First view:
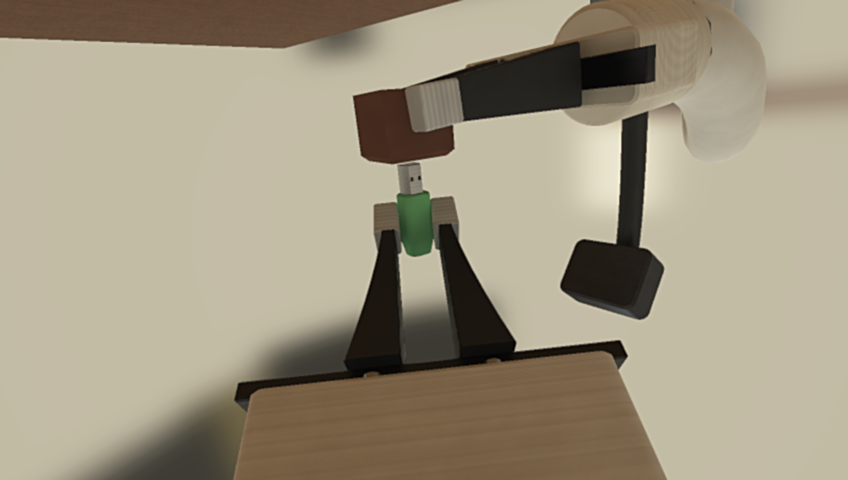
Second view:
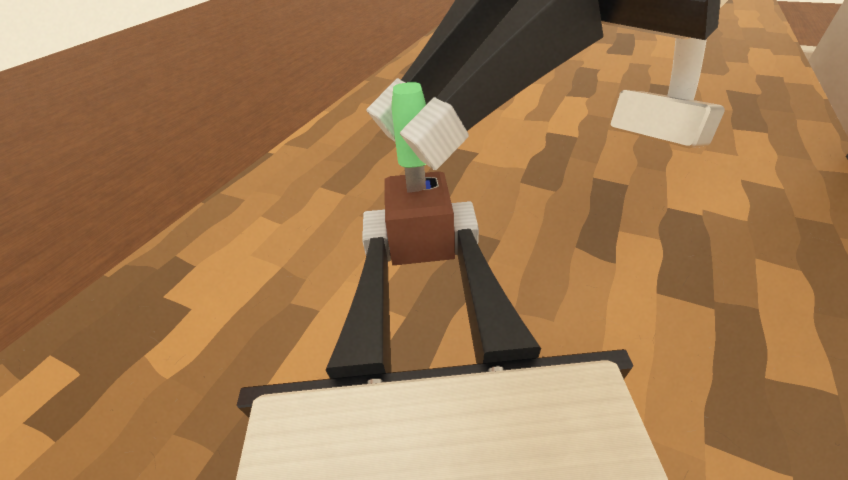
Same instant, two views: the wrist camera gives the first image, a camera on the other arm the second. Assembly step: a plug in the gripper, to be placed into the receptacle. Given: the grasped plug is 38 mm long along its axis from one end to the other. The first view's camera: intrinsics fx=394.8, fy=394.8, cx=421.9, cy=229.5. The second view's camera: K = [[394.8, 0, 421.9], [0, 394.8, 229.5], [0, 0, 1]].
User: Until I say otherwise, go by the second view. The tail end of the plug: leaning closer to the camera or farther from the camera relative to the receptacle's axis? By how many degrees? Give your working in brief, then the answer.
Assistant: If it were straight, the plug would be seen about 57° from end-on
It's seen about 57° from end-on
Its tail end leans 57 - 57 = 0°
=> 0 degrees

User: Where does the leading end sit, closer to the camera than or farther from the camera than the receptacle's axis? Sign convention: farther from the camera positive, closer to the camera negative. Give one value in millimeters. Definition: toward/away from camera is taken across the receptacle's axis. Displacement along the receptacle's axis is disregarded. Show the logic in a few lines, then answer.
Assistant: The second view: leading end at (415, 186), receptacle at (427, 183)
The first view: leading end at (409, 163), receptacle at (404, 160)
Let g be the gap along the axis, d the offset away from the second view's camera, and s the offset to the right in the second view
s ≈ -4.6 mm
In the second view it looks -0.9 mm out along the axis: 0.84 g + 0.55 d + 0.01 s = -0.9
In the first view it looks 2.1 mm across the axis (right is positive): -0.86 d + 0.5 s = 2.1
Solving: g = 2.3 mm, d = -5.1 mm
=> -5.1

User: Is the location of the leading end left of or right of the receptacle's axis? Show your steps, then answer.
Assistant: Leading end at (415, 186), receptacle at (427, 183)
Gap along the axis ≈ 2.3 mm
Pushed straight in, it lands at (416, 191)
Its miss has a component of 11.5 px left
Scale that way ≈ 2.52 px/mm
Offset = 11.5 / 2.52 = 4.6 mm
=> Left
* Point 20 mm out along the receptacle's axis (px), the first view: (409, 210)
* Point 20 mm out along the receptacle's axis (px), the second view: (424, 137)
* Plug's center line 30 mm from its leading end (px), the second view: (409, 112)
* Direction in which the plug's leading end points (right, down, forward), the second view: [0.07, 0.77, 0.64]
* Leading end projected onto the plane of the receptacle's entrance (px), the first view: (409, 158)
